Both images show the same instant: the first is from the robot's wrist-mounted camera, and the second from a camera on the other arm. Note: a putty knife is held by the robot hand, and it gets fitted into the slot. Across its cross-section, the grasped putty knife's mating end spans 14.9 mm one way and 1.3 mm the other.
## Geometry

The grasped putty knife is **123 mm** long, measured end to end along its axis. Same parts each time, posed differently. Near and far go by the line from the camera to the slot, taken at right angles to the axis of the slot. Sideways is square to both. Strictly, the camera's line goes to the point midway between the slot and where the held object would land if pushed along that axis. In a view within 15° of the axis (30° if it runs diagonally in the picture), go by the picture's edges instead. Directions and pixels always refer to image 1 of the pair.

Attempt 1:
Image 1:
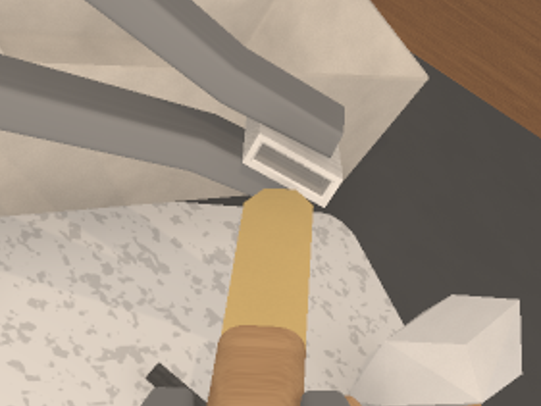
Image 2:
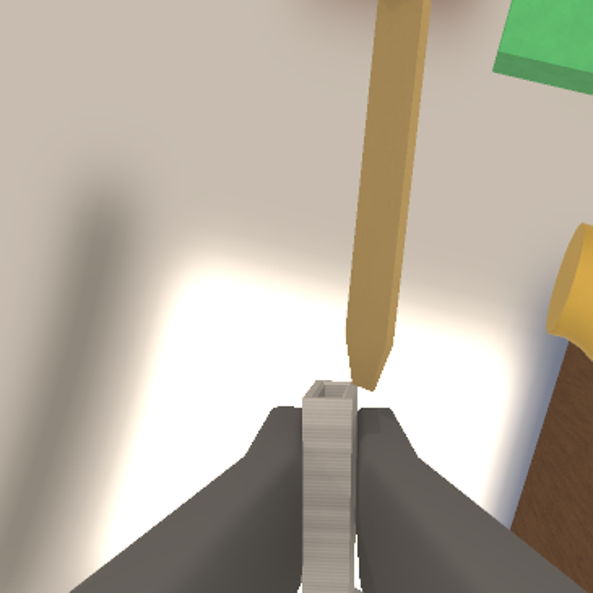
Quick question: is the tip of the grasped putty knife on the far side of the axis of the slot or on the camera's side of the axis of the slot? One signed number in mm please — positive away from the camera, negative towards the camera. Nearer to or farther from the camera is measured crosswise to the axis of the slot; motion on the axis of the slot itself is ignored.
+4
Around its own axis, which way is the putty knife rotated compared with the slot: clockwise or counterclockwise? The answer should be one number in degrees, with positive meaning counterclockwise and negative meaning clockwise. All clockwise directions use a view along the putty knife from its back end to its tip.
+29
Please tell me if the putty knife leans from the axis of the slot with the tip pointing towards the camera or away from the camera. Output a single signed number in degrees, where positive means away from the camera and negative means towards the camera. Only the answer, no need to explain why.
-4
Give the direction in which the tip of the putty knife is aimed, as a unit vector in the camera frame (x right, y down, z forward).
[0.09, -0.62, 0.78]
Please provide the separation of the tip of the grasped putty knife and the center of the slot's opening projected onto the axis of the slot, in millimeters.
0 mm

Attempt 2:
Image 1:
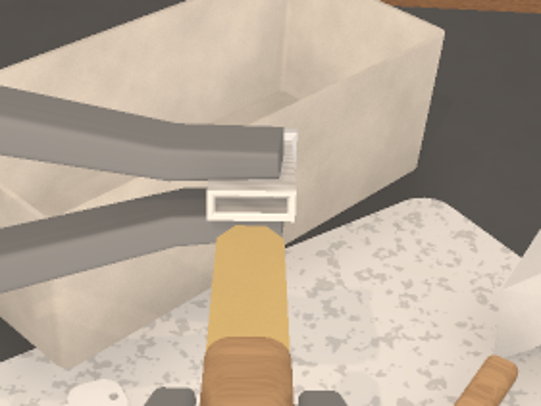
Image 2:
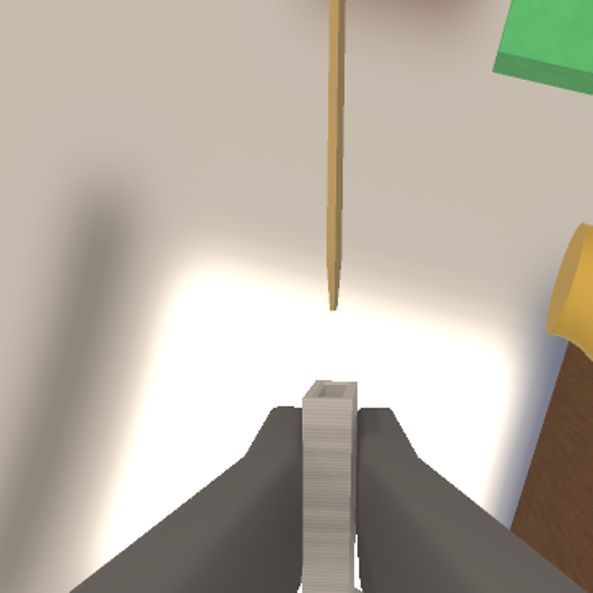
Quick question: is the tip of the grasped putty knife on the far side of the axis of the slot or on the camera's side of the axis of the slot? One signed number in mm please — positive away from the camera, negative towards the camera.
0
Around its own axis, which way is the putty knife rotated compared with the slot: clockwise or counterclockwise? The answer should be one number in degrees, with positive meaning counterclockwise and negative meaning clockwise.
0
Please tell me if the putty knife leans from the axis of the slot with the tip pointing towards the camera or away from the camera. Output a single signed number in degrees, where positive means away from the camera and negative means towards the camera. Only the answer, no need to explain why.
0
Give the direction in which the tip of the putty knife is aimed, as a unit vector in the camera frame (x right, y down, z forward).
[0.03, -0.54, 0.84]
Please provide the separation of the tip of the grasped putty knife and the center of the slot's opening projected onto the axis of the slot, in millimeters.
13 mm

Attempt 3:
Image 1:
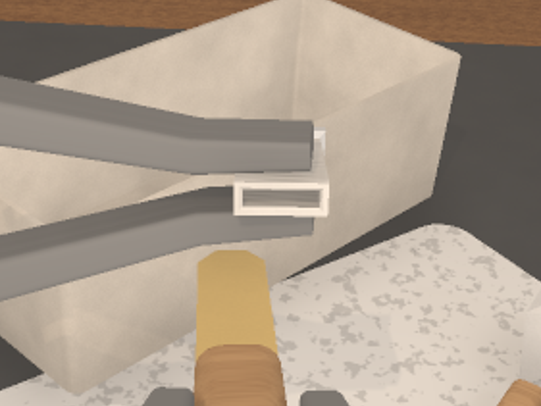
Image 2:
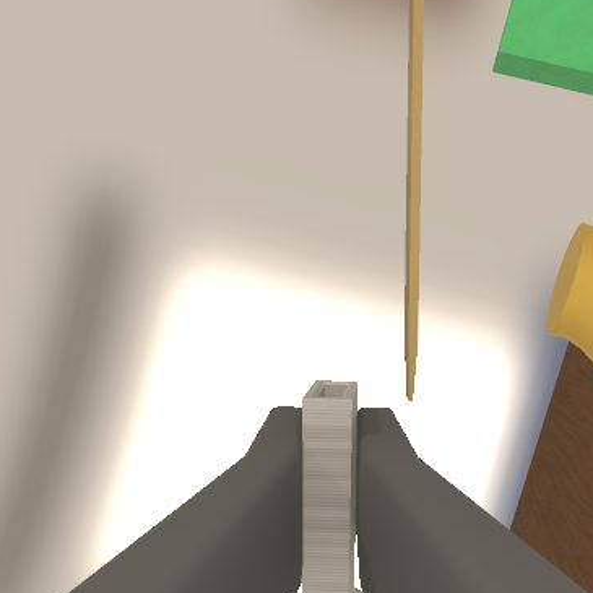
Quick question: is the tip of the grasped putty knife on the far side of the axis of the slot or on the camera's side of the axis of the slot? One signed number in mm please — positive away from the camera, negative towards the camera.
+12
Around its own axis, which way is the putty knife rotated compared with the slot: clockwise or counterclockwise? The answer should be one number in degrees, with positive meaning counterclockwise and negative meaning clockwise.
+2
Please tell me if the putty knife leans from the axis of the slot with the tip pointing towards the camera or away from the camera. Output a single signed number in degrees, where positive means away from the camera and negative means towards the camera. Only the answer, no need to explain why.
+1
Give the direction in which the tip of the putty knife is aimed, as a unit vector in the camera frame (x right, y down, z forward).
[-0.02, -0.49, 0.87]
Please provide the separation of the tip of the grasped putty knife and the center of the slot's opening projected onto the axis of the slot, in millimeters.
0 mm

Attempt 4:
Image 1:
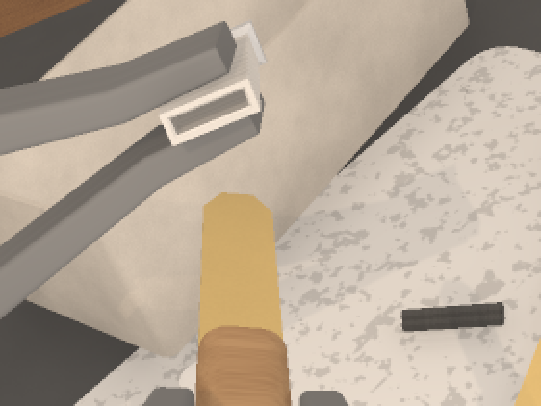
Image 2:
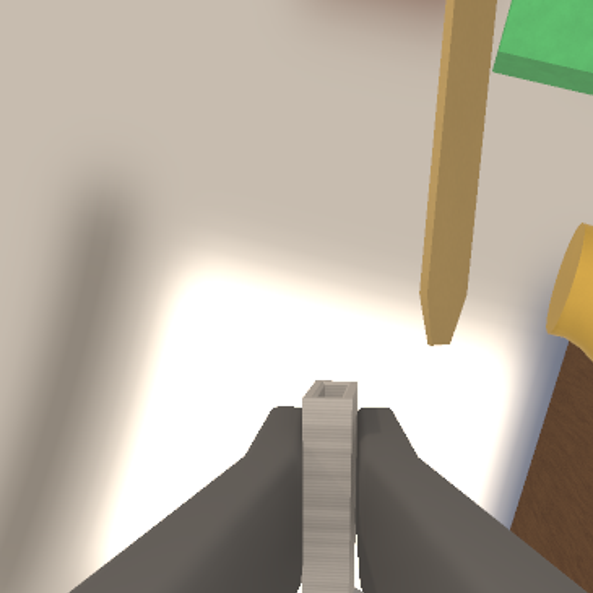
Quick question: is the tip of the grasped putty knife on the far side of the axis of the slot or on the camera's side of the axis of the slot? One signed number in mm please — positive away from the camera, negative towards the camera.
+16
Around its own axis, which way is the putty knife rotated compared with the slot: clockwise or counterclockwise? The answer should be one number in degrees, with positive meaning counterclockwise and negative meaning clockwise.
-28
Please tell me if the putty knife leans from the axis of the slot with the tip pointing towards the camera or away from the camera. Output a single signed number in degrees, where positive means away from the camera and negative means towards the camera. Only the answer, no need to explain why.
-3
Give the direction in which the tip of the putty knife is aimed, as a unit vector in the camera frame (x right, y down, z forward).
[0.00, -0.61, 0.79]
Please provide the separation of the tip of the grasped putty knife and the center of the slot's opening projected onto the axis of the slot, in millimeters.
8 mm

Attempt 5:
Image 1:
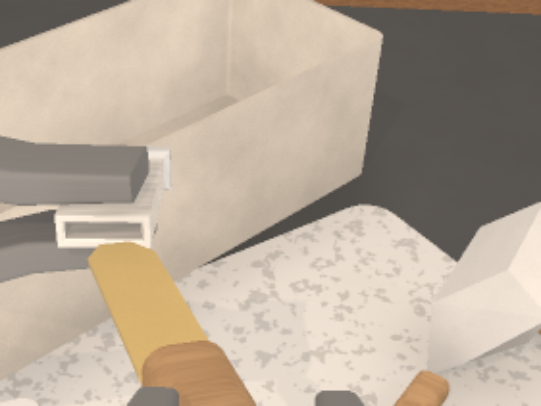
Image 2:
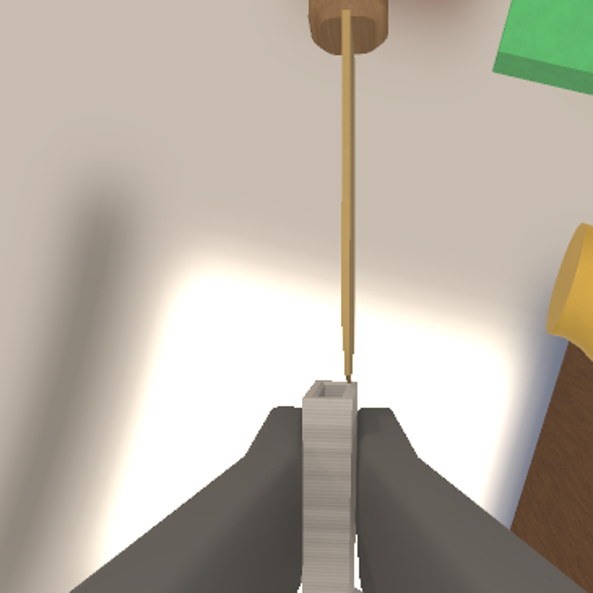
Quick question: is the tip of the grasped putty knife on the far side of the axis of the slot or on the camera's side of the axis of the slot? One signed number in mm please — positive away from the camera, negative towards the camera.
+1
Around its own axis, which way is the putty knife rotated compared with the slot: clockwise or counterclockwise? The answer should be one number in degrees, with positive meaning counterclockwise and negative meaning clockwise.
0
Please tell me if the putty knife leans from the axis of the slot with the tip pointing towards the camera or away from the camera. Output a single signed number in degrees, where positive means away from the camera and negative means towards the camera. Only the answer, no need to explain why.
+8
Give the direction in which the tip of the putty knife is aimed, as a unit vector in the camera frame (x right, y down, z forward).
[-0.28, -0.50, 0.82]
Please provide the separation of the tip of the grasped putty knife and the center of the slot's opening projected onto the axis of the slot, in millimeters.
1 mm

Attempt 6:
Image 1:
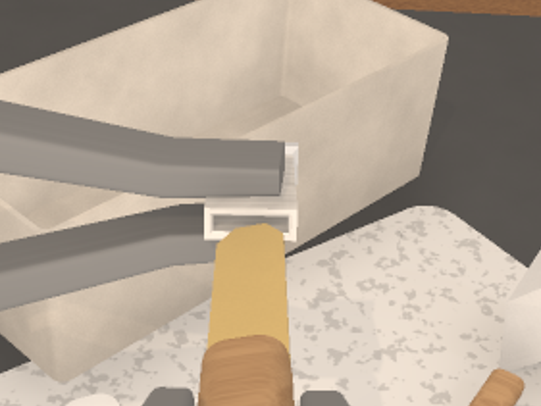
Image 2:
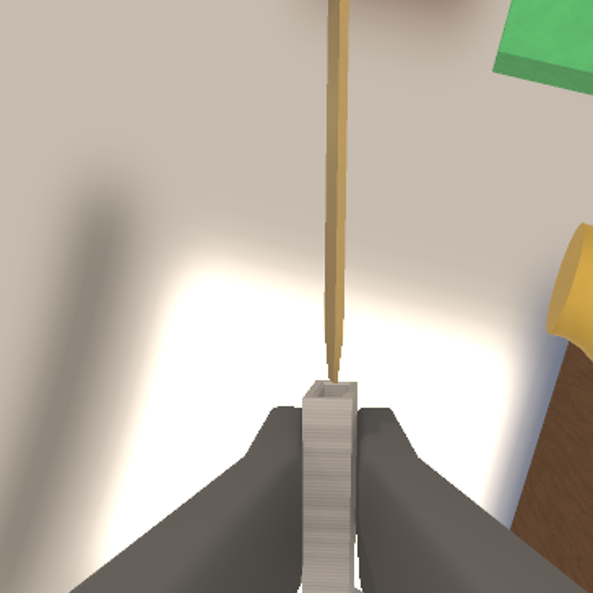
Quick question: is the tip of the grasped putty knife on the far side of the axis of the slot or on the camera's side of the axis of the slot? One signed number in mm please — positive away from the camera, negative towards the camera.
0
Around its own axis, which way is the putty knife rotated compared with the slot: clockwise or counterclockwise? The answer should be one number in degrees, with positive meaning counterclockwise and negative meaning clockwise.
+12
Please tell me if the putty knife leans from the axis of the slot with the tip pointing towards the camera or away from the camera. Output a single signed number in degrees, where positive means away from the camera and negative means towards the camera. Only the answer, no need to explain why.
0
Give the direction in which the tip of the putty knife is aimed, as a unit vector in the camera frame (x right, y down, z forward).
[0.03, -0.54, 0.84]
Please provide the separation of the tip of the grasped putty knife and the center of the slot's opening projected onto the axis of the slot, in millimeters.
1 mm
